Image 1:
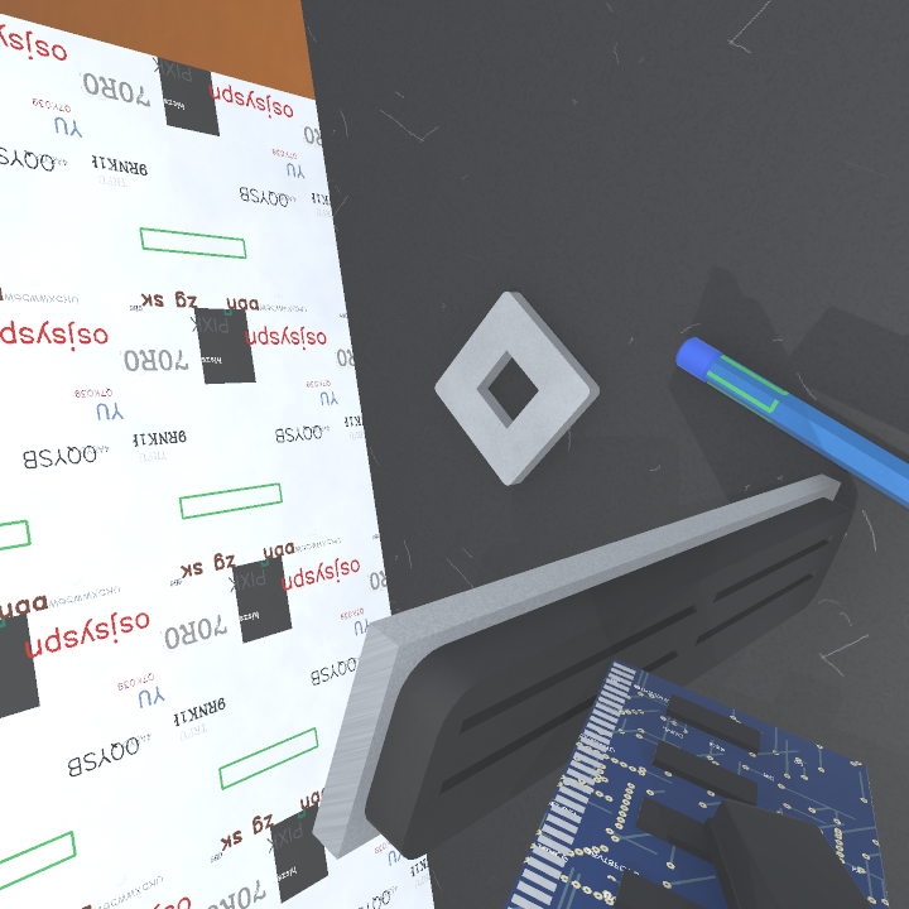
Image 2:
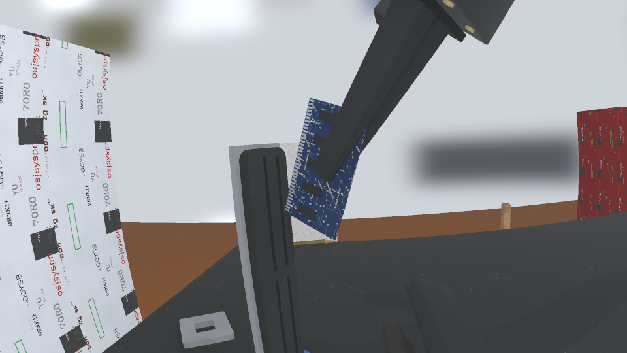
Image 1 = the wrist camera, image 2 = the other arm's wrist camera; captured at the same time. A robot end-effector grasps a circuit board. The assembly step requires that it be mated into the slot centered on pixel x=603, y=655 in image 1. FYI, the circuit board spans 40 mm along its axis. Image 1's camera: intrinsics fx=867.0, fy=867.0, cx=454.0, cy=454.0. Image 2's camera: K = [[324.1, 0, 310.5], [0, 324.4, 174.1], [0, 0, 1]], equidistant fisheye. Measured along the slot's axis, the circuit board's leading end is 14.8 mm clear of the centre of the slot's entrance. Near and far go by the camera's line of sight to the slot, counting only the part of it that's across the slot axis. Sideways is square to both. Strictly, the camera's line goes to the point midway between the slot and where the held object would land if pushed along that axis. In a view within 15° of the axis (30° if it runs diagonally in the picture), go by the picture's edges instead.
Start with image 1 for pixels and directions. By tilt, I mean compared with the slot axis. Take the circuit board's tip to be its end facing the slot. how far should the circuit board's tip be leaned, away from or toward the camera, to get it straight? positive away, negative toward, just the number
+17°
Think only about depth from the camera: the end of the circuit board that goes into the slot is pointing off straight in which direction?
Toward the camera
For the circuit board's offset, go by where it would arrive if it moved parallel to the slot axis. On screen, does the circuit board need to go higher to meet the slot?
Yes
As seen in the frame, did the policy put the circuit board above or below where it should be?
Below
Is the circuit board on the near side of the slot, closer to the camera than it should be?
Yes
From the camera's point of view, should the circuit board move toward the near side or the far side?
Toward the far side.
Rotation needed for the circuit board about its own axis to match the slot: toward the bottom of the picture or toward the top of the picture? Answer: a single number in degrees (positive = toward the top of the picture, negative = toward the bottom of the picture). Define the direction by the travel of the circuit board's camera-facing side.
-2
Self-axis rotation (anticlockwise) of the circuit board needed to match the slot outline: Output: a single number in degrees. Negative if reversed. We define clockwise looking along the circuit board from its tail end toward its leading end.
2
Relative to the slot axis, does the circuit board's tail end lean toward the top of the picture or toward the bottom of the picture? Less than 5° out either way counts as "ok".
Up
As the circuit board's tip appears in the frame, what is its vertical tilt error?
Tip tilted down
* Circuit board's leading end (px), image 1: (559, 781)
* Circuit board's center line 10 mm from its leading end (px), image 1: (636, 817)
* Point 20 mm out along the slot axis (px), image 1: (709, 727)
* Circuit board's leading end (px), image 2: (297, 156)
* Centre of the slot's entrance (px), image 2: (282, 212)
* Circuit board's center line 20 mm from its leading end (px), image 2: (322, 168)
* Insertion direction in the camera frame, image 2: [-0.76, 0.00, 0.65]
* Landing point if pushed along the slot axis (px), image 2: (279, 157)
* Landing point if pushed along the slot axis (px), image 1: (473, 711)
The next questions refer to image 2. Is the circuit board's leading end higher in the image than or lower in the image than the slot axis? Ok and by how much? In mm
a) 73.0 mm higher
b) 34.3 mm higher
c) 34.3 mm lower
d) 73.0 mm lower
b
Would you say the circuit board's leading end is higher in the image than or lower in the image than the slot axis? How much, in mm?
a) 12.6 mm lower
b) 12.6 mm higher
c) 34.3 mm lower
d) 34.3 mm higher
d
